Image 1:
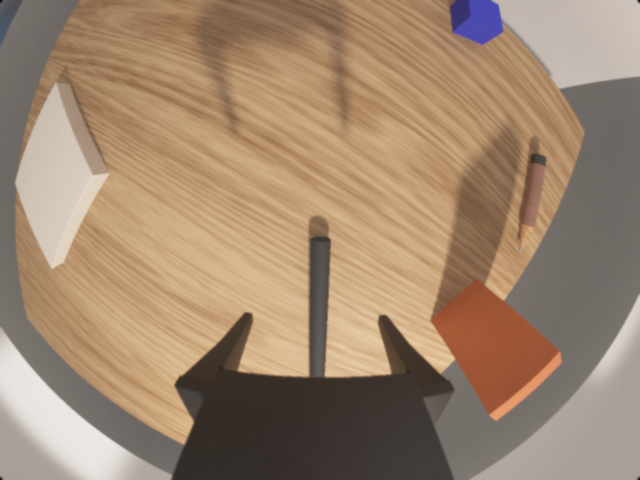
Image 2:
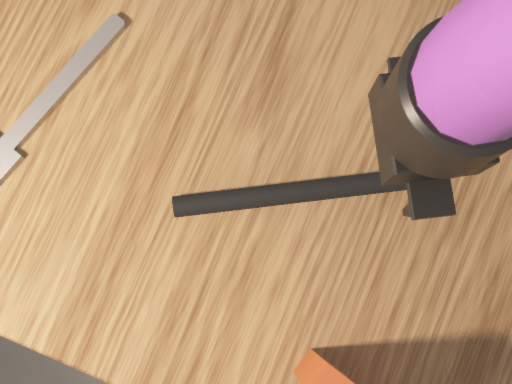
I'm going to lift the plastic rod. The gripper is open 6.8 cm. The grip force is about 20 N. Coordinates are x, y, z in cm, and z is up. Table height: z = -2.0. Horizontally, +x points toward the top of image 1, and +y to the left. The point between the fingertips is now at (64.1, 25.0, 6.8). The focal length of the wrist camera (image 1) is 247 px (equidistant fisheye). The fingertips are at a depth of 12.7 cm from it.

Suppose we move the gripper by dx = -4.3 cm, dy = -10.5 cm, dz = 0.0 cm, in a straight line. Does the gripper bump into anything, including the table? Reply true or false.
true

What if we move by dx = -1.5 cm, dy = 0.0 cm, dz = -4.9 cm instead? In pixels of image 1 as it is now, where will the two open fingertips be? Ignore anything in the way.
(270, 297) and (362, 299)

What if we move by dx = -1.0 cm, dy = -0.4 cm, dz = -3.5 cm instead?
(271, 300) and (371, 301)

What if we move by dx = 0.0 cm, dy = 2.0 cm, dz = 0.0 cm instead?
(219, 314) and (342, 320)

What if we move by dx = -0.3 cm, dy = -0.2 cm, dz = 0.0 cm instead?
(256, 320) and (380, 322)

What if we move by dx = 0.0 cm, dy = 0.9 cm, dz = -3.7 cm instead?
(253, 285) and (353, 288)

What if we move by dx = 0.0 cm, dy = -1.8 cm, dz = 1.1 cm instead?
(282, 330) and (414, 328)

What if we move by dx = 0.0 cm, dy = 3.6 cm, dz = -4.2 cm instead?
(219, 281) and (312, 285)

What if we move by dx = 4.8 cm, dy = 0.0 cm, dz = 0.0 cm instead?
(242, 230) and (386, 232)
